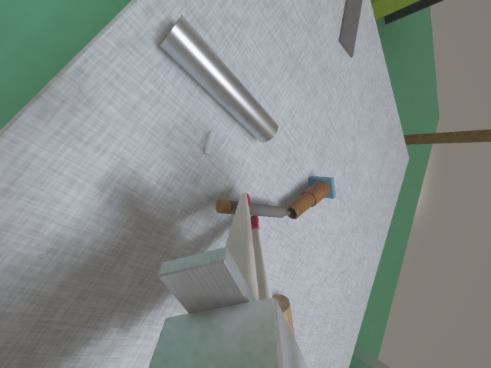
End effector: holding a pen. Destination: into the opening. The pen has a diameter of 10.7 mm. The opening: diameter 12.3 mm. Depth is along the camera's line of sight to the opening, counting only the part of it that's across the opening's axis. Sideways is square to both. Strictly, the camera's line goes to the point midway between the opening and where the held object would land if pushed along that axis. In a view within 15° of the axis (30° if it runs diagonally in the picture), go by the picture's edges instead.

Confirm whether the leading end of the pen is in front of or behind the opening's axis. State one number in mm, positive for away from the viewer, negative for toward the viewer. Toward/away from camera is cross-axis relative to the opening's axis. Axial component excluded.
-0.7
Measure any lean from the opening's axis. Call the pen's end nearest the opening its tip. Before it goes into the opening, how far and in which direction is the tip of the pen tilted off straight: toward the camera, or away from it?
21° away from the camera
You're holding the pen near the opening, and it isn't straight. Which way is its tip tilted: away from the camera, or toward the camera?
away
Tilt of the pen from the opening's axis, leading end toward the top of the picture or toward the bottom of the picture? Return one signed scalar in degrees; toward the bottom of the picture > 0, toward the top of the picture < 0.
25
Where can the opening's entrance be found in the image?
(291, 212)
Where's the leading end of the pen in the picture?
(291, 213)
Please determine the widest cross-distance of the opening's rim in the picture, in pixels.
12
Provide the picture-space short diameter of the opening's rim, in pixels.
8
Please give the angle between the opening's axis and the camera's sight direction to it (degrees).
50
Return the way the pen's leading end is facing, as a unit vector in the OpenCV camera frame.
[0.75, 0.15, 0.64]
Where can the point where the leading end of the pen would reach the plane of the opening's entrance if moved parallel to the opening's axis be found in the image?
(291, 213)
